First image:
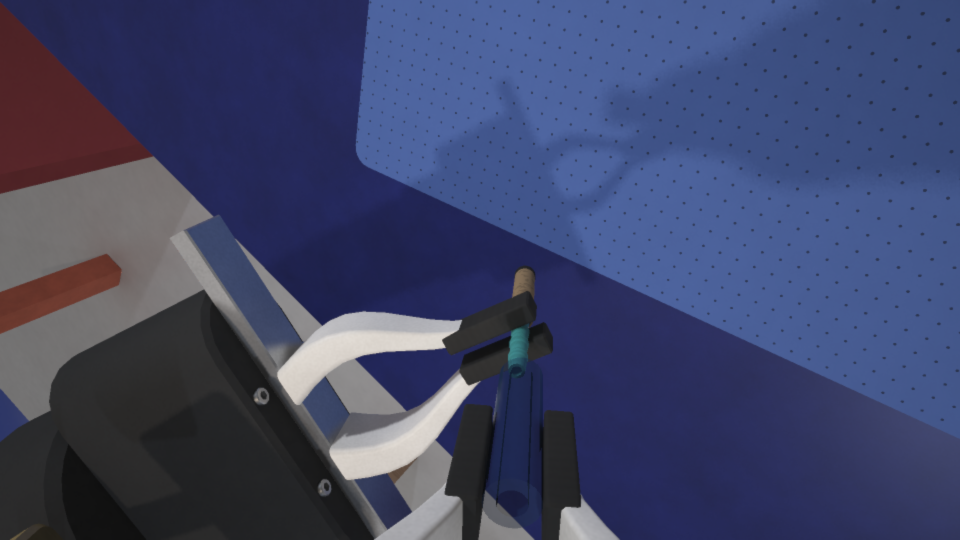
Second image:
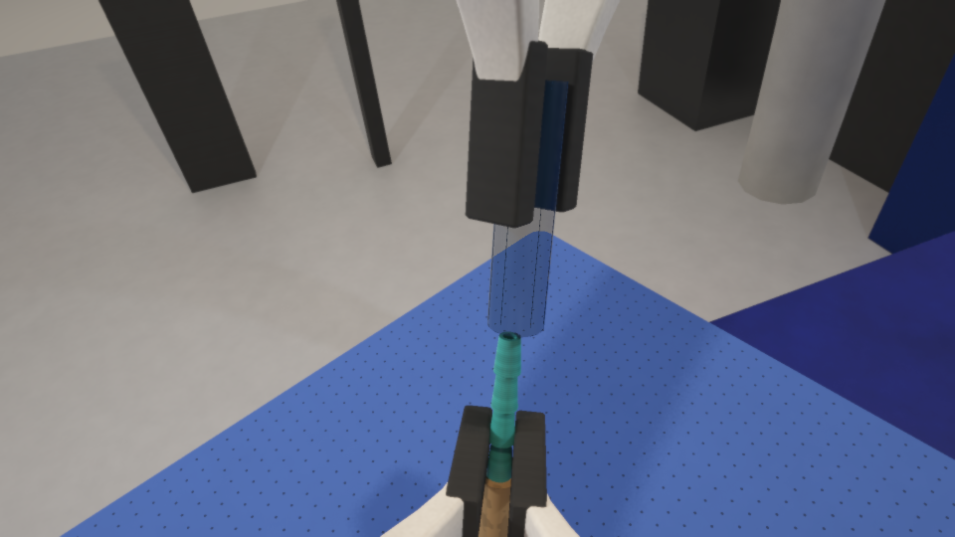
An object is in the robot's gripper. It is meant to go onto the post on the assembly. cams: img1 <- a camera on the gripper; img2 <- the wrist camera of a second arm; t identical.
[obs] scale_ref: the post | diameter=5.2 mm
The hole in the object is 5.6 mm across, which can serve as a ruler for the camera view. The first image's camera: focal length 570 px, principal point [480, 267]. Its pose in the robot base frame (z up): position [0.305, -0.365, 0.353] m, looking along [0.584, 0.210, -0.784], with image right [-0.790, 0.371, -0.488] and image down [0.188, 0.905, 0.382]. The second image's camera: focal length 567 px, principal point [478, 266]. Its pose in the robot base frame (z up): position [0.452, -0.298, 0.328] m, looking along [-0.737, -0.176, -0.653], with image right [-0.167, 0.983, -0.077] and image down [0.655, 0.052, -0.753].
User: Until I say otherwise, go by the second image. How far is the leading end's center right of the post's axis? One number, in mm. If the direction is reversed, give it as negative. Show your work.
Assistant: Leading end at [515, 325], post at [510, 336]
Gap along the axis ≈ 1.8 mm
Pushed straight on, it lands at [514, 334]
Its miss has a component of 4.6 px right
Scale that way ≈ 5.48 px/mm
Offset = 4.6 / 5.48 = 0.8 mm
Answer: 0.8

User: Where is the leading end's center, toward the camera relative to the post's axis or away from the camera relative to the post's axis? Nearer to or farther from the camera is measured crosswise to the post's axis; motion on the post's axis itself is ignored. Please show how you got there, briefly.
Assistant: The second image: leading end at [515, 325], post at [510, 336]
The first image: leading end at [521, 376], post at [516, 371]
Let g be the gap along the axis, d the offset away from the second image's camera, and s the offset to the right in the second image
s ≈ 0.8 mm
In the second image it looks 2.0 mm out along the axis: 0.91 g + 0.42 d = 2.0
In the first image it looks 1.2 mm across the axis (right is positive): 0.86 d + 0.51 s = 1.2
Solving: g = 1.8 mm, d = 0.9 mm
Answer: Away

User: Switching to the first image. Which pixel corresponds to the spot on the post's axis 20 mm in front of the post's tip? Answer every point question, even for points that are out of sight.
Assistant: [512, 418]

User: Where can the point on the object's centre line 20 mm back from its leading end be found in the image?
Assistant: [517, 425]

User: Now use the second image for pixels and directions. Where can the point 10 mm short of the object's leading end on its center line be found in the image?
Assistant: [519, 274]

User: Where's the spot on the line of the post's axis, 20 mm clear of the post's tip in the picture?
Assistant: [518, 229]

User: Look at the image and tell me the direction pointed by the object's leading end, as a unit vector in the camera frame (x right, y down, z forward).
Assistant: [-0.06, 0.95, 0.31]

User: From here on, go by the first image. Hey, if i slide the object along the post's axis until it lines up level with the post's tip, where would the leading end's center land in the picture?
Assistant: [521, 372]
